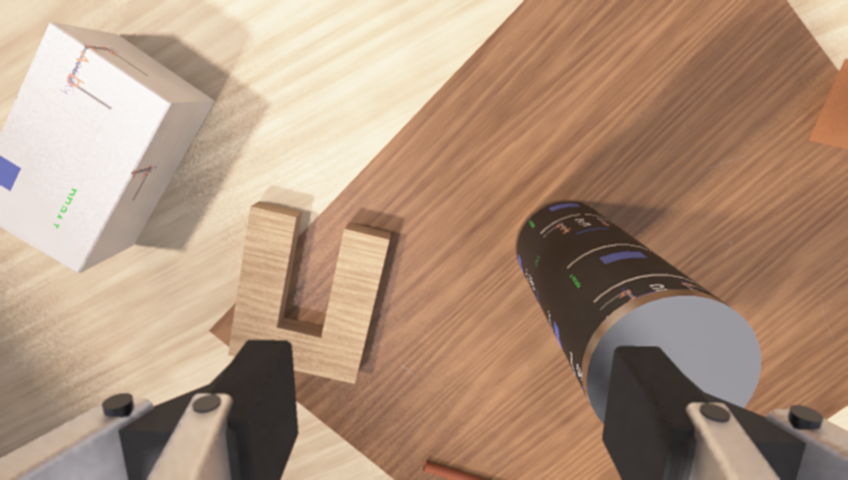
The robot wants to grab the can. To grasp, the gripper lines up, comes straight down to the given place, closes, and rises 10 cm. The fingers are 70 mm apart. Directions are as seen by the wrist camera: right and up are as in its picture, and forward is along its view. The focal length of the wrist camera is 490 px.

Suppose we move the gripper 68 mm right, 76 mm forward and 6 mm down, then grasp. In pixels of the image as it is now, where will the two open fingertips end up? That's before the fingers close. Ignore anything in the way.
(525, 343) and (710, 346)

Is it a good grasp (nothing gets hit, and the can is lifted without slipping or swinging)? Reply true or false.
true

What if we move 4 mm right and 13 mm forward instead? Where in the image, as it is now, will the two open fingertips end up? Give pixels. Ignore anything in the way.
(325, 374) and (604, 379)

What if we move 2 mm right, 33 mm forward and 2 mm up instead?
(331, 349) and (570, 353)

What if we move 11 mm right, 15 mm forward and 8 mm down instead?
(356, 403) and (629, 408)
